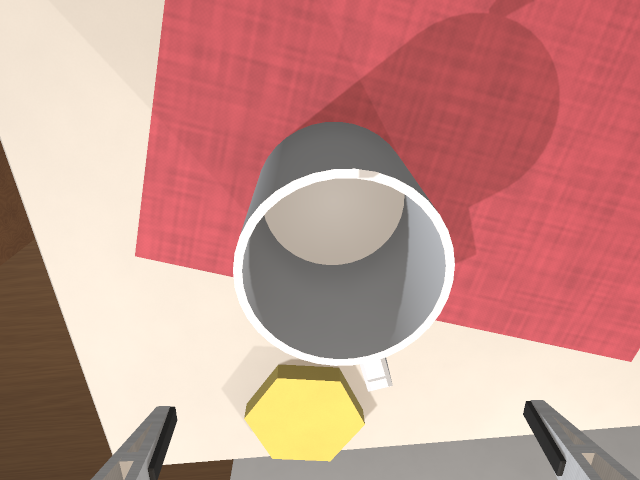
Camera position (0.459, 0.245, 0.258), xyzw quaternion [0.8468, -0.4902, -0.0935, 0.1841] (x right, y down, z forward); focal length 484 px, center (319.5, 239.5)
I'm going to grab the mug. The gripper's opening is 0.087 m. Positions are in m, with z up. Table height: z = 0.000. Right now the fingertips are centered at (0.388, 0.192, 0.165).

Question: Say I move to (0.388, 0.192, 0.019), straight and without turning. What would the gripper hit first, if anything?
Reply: The mug
